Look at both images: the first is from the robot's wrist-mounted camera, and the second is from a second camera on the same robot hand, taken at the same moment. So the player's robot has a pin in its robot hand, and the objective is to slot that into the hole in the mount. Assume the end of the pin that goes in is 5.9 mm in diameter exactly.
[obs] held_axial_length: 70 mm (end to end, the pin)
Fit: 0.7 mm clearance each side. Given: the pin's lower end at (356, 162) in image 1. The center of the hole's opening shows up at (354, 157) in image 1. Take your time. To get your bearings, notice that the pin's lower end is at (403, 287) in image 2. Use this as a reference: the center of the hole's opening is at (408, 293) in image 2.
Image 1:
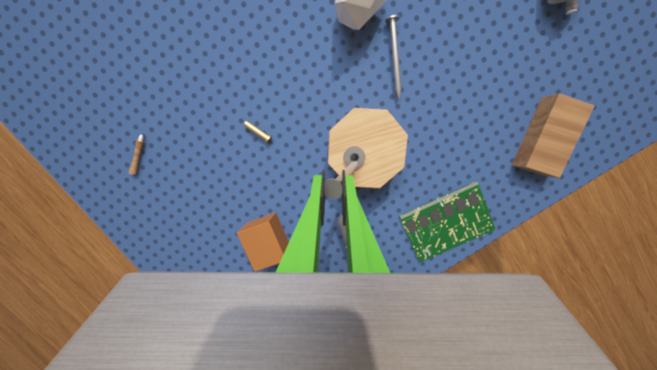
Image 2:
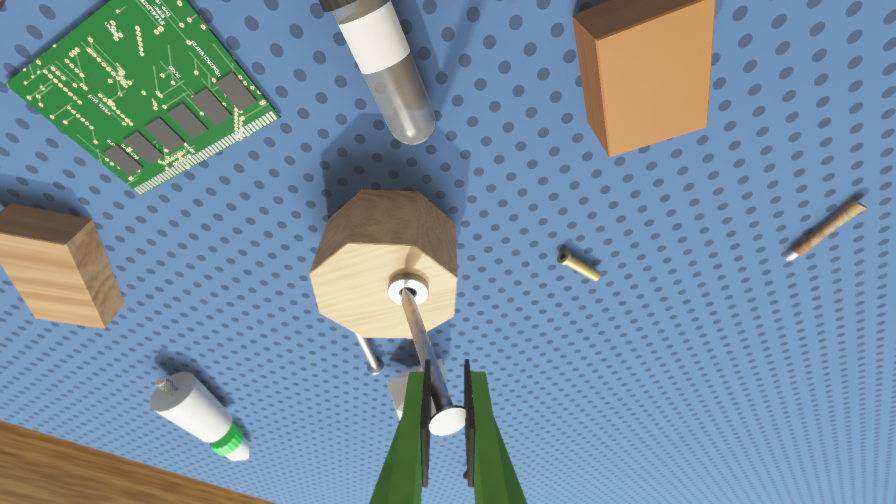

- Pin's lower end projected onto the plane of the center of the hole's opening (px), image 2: (403, 287)
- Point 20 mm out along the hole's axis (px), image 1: (356, 159)
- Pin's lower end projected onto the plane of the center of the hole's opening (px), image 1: (356, 162)

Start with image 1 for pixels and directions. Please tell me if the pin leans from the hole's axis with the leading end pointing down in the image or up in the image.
Up

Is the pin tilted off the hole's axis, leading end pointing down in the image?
No
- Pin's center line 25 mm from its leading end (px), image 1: (349, 169)

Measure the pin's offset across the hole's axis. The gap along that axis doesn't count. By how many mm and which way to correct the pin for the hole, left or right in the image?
1.7 mm left
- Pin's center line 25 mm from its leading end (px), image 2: (416, 324)

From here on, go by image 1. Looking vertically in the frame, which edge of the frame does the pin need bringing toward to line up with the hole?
The top edge

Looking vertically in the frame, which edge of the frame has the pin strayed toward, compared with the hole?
The bottom edge
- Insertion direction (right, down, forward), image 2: [-0.01, -0.68, 0.74]

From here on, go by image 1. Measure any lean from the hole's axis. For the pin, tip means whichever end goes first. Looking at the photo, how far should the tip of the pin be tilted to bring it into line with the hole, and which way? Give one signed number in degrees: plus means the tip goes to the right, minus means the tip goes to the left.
-17°

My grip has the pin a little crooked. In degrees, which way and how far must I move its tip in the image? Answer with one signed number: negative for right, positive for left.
17°
